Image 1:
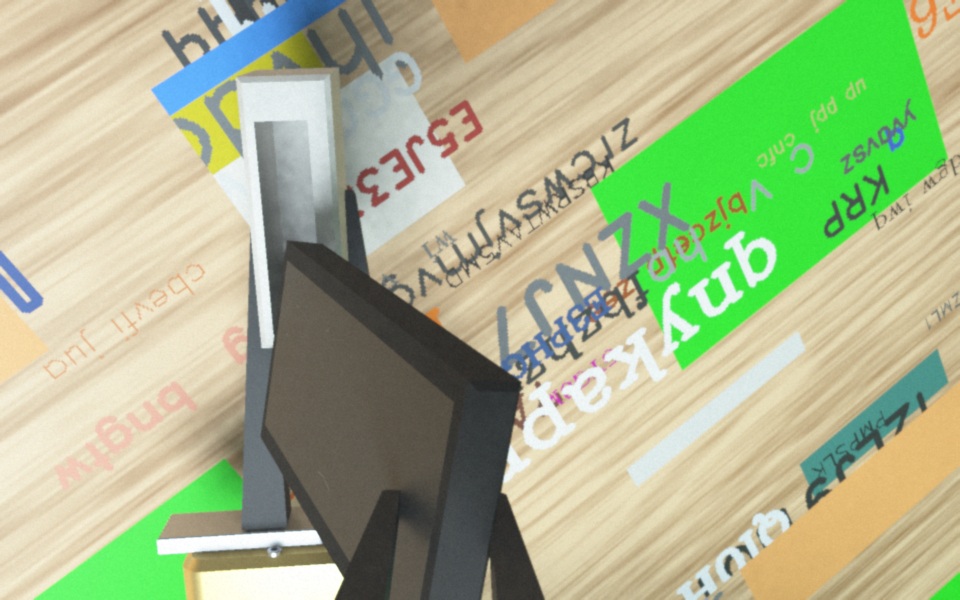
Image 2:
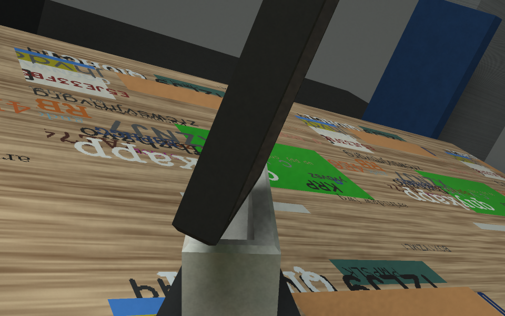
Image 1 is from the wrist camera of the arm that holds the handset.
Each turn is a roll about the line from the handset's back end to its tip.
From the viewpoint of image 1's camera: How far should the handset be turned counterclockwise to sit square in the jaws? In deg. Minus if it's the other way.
8

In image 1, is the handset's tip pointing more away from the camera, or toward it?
Away
